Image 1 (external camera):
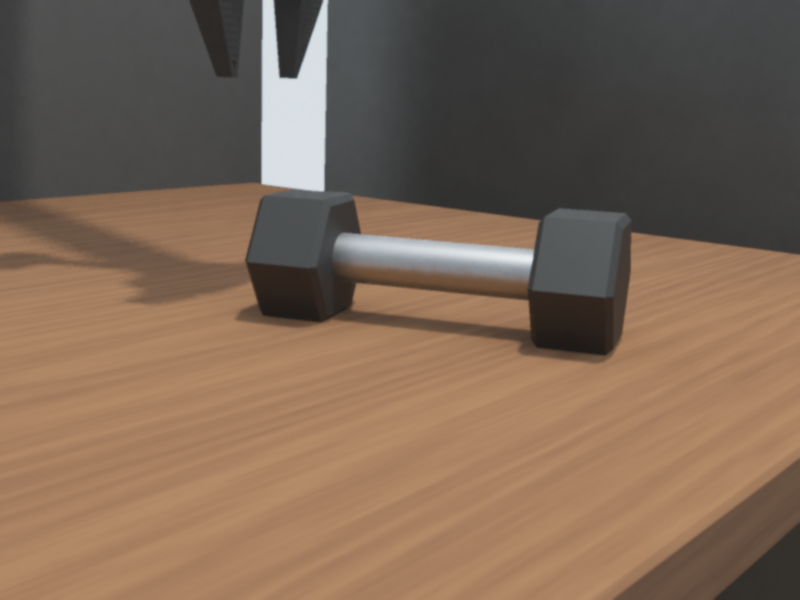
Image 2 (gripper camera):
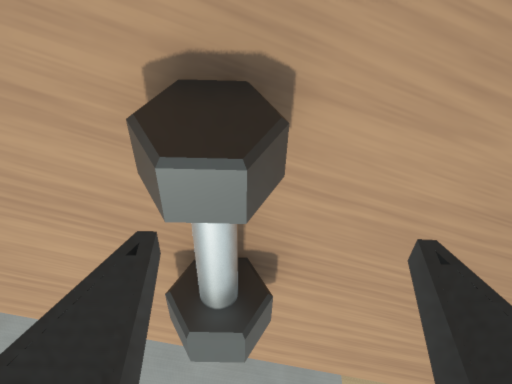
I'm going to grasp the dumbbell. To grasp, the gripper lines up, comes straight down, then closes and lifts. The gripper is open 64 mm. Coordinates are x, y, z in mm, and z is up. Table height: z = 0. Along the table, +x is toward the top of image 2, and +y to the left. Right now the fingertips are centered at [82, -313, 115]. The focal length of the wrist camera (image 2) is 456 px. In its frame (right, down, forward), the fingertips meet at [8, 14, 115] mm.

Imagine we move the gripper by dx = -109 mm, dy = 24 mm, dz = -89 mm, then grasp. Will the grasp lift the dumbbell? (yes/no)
yes

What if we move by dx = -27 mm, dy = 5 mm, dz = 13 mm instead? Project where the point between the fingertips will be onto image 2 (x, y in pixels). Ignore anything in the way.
[265, 343]

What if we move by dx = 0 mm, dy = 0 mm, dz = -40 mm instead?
[282, 145]

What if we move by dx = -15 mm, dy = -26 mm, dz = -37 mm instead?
[359, 185]

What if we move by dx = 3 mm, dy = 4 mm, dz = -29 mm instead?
[270, 160]
